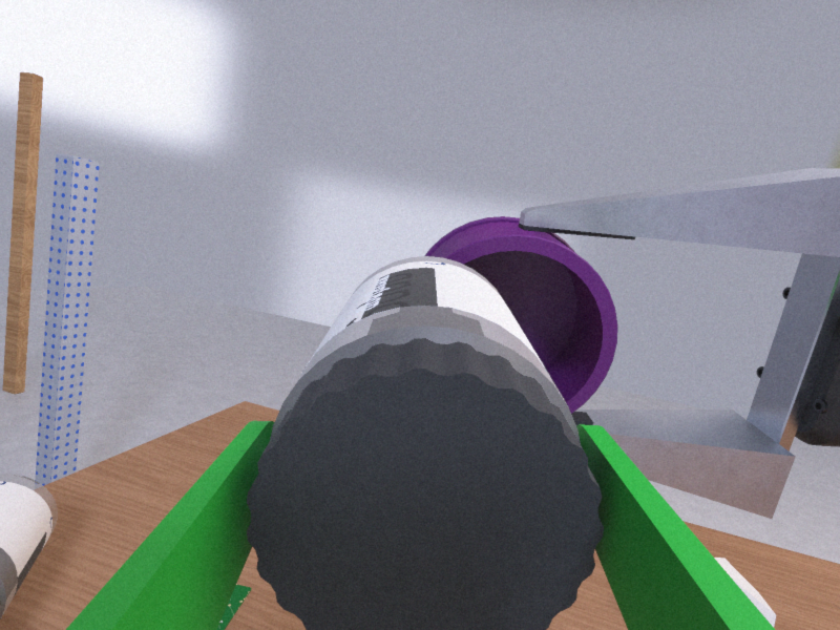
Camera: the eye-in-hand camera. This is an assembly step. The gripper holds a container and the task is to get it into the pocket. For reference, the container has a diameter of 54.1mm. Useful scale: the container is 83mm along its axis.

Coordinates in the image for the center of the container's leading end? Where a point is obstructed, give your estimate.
(425, 341)
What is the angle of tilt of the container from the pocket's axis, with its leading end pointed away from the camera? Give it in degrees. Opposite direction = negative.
1
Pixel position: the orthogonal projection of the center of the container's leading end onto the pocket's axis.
(512, 350)
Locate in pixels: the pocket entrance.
(509, 341)
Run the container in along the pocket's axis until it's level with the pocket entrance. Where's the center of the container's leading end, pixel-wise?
(426, 332)
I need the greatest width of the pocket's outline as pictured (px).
185
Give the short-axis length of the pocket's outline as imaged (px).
169
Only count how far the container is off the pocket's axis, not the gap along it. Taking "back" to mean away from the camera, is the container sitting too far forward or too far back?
too far forward
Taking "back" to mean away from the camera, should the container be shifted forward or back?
back
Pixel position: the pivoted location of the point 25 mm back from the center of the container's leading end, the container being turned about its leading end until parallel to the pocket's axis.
(421, 375)
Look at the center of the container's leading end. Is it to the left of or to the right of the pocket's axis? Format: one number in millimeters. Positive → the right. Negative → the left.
-26.4
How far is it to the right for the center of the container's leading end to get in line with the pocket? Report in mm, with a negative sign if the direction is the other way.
26.4
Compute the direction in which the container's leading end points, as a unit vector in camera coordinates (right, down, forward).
[0.01, -0.28, 0.96]
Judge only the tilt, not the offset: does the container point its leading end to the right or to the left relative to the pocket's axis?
Left
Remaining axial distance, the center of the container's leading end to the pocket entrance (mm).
8.0 mm
